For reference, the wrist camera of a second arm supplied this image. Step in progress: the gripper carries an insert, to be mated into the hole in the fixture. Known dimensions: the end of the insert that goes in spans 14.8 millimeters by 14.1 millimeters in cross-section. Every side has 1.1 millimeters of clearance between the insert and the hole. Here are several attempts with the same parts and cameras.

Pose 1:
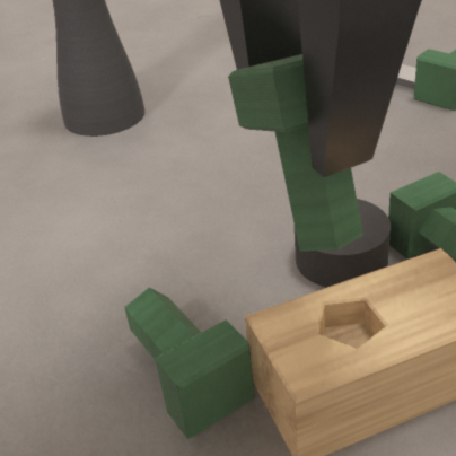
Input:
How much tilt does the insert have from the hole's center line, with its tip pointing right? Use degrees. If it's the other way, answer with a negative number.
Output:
11
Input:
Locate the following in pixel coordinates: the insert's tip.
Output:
[329, 240]
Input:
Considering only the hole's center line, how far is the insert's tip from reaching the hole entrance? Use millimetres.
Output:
29.7 mm

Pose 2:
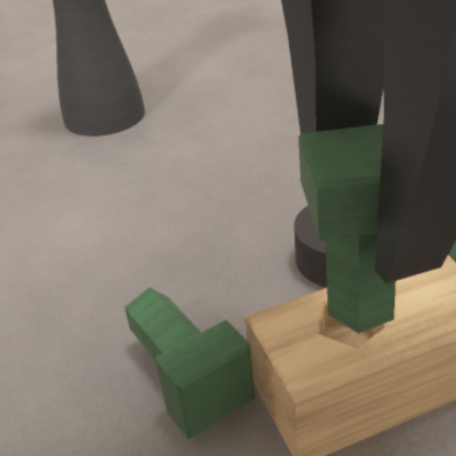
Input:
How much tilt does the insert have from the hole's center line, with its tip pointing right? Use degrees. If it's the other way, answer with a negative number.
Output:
1
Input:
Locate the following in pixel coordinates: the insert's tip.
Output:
[361, 310]
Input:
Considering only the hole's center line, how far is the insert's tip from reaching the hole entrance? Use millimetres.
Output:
16.9 mm

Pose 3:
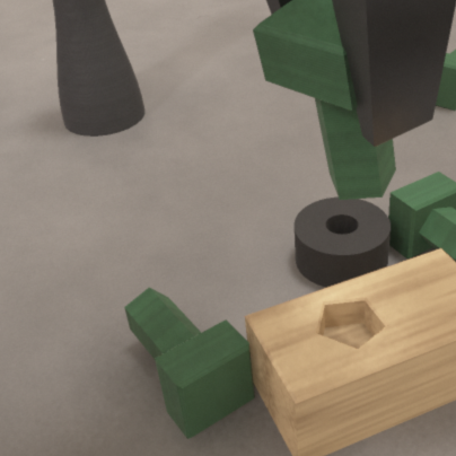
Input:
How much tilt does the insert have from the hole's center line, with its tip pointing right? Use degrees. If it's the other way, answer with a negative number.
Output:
8
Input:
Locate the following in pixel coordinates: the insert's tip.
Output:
[362, 179]
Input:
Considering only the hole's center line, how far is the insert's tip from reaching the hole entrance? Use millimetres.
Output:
42.7 mm

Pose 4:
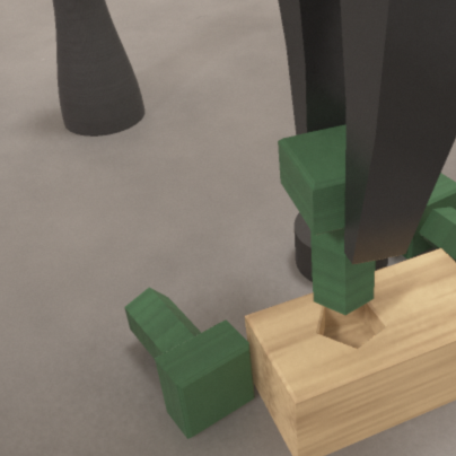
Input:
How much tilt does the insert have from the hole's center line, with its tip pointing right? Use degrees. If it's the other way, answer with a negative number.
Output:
1
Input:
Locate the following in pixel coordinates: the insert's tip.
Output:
[342, 293]
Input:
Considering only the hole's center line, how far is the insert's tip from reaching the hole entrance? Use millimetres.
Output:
10.5 mm

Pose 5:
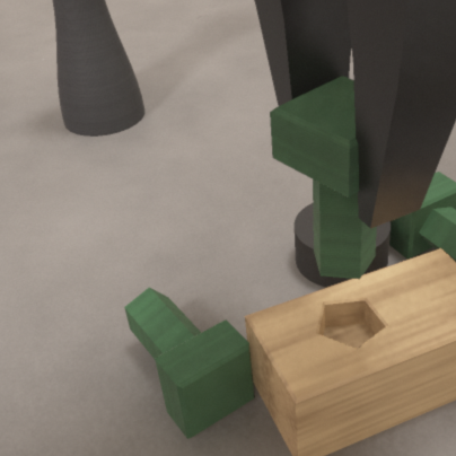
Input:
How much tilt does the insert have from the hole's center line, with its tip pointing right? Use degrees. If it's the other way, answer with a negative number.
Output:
0
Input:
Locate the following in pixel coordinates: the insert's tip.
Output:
[343, 260]
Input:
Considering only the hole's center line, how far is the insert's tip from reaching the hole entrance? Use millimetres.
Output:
20.7 mm

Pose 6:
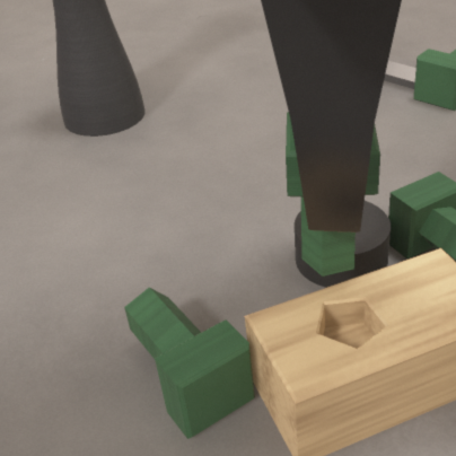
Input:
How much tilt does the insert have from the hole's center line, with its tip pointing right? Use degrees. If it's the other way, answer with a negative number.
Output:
0
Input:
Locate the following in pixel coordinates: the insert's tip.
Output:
[330, 258]
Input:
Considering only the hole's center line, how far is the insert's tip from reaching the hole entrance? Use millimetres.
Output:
4.0 mm

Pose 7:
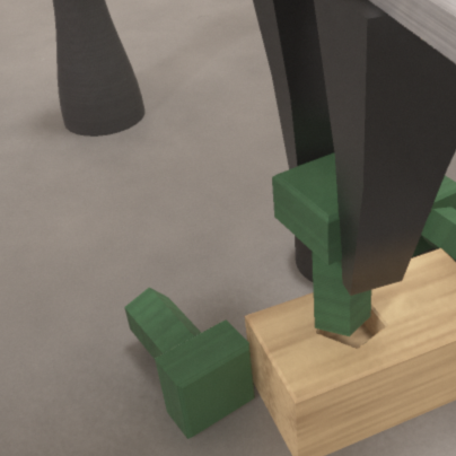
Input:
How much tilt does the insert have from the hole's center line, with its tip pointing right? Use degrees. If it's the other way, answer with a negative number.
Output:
0
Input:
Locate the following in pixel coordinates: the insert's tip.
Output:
[339, 315]
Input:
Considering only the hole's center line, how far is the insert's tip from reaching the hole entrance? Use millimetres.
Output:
3.1 mm

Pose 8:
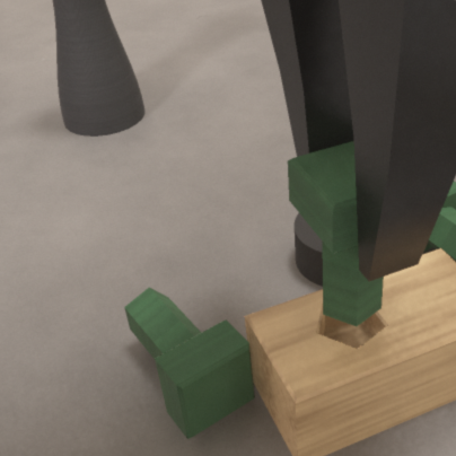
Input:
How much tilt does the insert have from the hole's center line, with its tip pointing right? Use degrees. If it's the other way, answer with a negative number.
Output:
0
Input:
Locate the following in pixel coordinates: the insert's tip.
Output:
[350, 304]
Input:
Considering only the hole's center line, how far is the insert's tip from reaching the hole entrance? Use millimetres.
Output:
5.6 mm
